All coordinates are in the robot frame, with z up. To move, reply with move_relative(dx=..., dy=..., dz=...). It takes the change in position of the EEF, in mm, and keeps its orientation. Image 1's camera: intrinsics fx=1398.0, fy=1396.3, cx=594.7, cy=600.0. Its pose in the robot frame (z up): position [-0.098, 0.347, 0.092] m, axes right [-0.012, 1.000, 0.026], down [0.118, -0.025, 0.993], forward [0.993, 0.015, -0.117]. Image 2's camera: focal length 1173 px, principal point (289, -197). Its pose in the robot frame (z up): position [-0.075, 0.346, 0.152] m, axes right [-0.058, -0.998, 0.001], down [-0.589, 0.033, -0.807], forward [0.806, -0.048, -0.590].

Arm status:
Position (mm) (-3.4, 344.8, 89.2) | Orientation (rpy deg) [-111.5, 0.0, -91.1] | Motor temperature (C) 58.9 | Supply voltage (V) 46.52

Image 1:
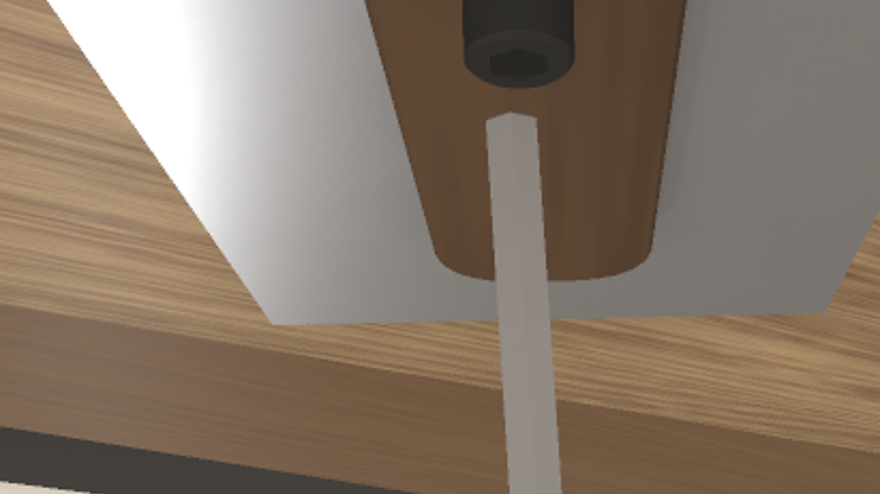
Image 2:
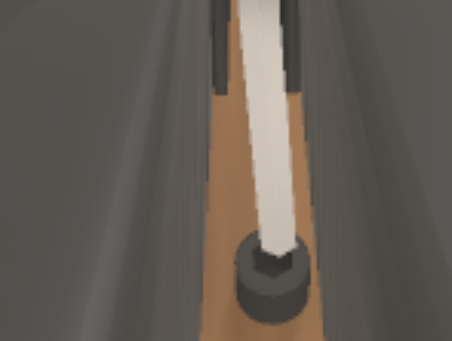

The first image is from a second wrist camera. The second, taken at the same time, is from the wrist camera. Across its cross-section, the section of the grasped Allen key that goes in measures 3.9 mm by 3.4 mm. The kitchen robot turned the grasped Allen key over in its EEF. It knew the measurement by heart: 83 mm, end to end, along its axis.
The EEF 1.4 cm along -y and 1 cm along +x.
move_relative(dx=10.0, dy=-14.0, dz=0.0)

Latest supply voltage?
46.52 V

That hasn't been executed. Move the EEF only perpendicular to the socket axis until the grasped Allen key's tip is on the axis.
move_relative(dx=1.1, dy=0.6, dz=0.0)
